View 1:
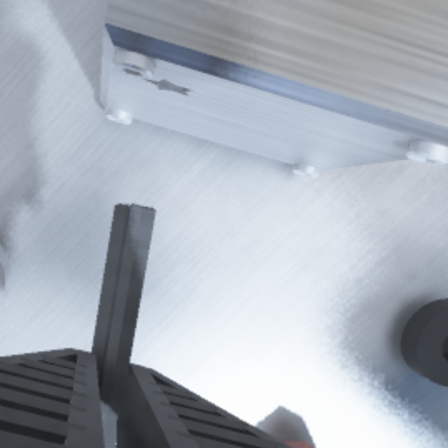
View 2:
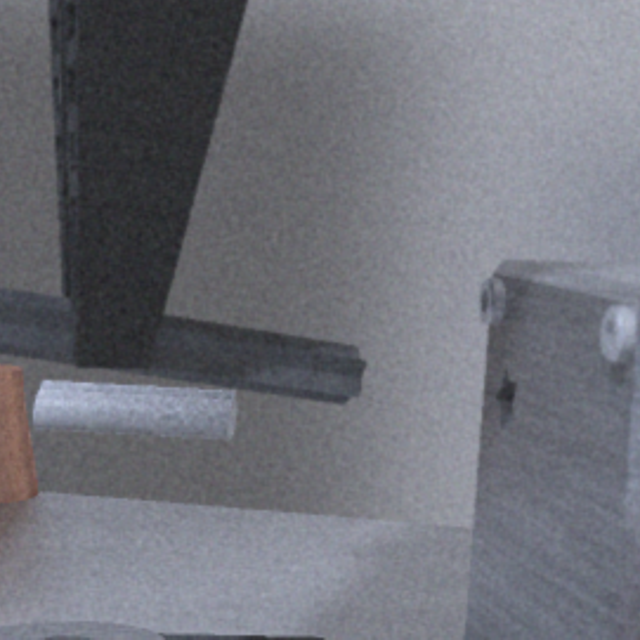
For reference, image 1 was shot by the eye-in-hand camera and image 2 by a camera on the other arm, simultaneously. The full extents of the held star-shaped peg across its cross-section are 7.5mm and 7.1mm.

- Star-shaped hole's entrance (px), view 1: (169, 86)
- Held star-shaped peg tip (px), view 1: (137, 206)
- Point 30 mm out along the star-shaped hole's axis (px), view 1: (123, 261)
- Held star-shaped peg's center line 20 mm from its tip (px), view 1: (118, 320)
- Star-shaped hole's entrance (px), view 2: (506, 400)
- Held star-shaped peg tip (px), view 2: (357, 376)
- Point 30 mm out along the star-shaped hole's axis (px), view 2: (277, 397)
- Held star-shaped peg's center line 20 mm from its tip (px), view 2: (203, 352)
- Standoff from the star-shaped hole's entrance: 20.1 mm
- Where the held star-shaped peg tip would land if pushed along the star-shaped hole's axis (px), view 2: (507, 379)
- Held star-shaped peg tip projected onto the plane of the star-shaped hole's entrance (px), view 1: (170, 83)

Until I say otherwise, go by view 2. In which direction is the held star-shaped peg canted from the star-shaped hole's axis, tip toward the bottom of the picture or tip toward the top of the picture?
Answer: Down

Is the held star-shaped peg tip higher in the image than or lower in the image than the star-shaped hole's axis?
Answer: Higher

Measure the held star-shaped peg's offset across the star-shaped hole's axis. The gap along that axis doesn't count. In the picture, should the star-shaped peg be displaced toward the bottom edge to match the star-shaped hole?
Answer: Yes

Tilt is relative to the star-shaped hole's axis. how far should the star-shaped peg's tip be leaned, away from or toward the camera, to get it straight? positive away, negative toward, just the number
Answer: -6°

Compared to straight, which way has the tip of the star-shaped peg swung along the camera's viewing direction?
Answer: Away from the camera

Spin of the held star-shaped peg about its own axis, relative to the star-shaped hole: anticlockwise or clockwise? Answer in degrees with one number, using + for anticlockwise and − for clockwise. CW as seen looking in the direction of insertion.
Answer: +1
